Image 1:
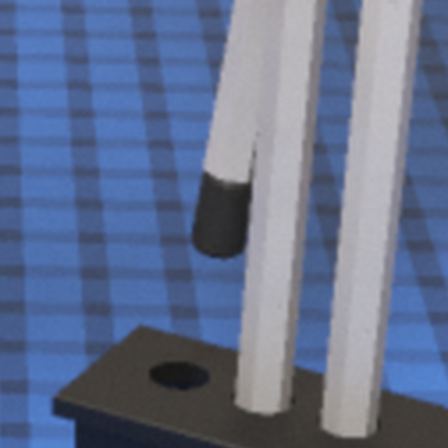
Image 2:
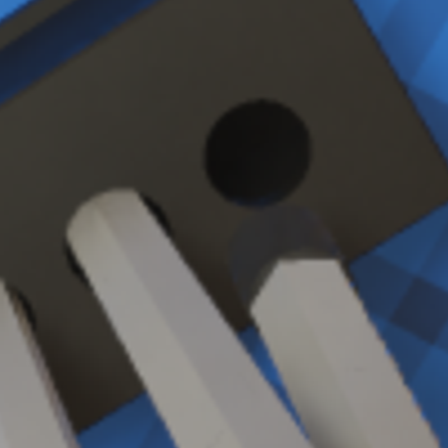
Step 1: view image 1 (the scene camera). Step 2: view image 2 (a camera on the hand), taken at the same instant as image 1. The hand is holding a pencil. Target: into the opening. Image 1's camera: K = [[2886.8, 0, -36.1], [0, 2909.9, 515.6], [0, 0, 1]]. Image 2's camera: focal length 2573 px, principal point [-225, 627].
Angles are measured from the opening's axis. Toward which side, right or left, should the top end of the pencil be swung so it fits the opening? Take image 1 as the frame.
left
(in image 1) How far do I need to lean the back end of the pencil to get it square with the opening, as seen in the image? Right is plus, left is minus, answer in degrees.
-6.2°
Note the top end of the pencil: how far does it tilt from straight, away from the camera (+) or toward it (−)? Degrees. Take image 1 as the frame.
3.2°
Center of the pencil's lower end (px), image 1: [215, 250]
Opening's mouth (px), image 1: [179, 375]
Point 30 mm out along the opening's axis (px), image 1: [191, 206]
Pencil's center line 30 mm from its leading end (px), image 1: [250, 71]
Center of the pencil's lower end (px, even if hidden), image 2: [277, 249]
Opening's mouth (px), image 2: [257, 154]
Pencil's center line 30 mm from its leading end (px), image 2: [345, 385]
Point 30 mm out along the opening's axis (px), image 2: [325, 223]
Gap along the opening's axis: 22.7 mm
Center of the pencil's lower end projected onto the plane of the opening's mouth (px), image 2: [230, 195]
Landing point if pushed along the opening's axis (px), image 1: [206, 377]
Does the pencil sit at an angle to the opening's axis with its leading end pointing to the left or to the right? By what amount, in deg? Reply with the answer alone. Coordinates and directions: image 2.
Right, 0.6°
